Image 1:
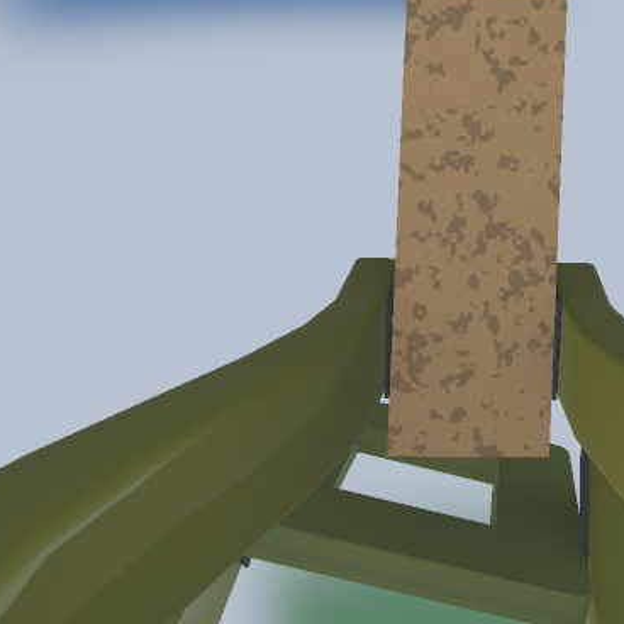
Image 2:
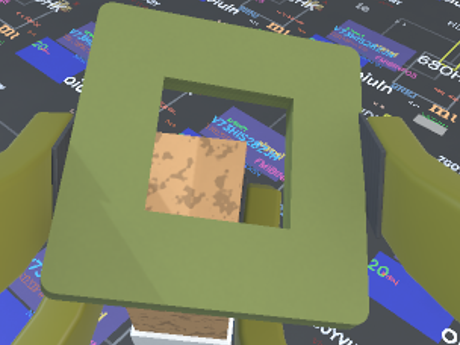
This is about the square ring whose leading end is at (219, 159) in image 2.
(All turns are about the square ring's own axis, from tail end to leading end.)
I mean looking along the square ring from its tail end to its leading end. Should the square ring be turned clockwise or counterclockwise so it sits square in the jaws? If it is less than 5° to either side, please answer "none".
none
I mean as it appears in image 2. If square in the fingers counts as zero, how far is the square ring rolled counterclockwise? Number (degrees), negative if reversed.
-3
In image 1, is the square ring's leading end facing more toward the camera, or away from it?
Toward
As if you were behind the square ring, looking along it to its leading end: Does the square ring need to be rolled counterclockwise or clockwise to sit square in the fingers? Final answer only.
Counterclockwise
